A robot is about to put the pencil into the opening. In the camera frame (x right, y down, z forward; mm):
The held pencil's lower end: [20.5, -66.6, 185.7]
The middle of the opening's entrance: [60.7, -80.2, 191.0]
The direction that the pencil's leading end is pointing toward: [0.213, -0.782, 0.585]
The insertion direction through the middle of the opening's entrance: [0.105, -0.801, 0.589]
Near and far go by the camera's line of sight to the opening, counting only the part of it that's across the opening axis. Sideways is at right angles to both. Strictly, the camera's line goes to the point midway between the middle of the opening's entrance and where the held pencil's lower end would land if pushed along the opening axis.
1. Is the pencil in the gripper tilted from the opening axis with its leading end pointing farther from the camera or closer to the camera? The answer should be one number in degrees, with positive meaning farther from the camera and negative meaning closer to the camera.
2
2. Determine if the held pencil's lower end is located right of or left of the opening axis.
Left
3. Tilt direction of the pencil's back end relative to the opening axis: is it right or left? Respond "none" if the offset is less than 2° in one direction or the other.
Left
